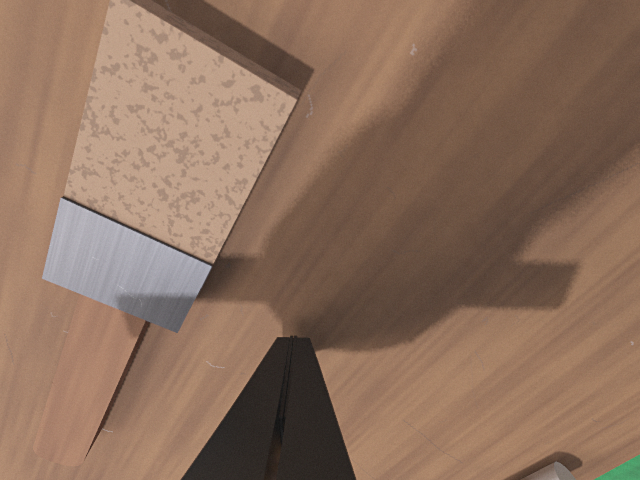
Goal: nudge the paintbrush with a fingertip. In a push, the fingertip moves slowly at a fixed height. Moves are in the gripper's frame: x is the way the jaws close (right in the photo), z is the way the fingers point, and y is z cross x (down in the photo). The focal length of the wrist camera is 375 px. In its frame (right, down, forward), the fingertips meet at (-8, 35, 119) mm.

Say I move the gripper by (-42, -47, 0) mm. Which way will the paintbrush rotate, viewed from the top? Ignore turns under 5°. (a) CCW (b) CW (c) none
a

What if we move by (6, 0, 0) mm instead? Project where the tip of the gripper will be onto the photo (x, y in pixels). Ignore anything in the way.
(313, 350)
